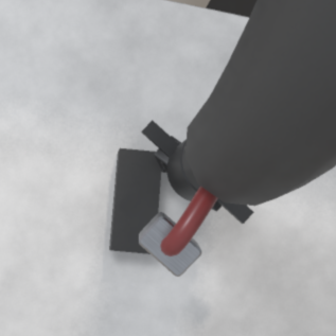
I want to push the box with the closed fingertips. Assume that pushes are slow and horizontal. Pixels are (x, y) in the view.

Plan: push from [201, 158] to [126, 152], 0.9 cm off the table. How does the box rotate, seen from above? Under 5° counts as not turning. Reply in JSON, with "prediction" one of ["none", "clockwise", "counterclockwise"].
{"prediction": "counterclockwise"}

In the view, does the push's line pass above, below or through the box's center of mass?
Above it

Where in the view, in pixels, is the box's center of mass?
[135, 201]
